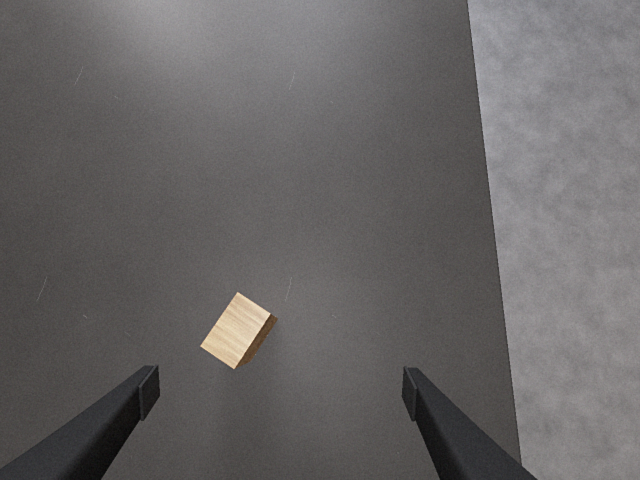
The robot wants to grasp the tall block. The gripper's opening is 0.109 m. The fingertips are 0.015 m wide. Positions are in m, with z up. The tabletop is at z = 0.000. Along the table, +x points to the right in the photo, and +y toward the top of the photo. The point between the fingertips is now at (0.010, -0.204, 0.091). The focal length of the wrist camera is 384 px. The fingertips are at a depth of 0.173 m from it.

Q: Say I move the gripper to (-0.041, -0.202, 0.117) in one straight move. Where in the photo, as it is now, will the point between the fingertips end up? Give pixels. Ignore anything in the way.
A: (145, 385)

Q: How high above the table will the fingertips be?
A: 0.117 m

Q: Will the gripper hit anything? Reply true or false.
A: false

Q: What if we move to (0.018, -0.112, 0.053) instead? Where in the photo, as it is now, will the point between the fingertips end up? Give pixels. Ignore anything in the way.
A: (302, 213)

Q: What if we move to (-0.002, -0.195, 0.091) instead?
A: (257, 360)

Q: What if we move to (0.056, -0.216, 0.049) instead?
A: (369, 394)

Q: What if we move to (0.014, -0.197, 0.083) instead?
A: (292, 362)

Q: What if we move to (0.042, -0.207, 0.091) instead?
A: (353, 387)

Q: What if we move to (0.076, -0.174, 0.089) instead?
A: (423, 314)

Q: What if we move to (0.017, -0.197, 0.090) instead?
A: (300, 363)

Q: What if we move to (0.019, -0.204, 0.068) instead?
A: (303, 375)
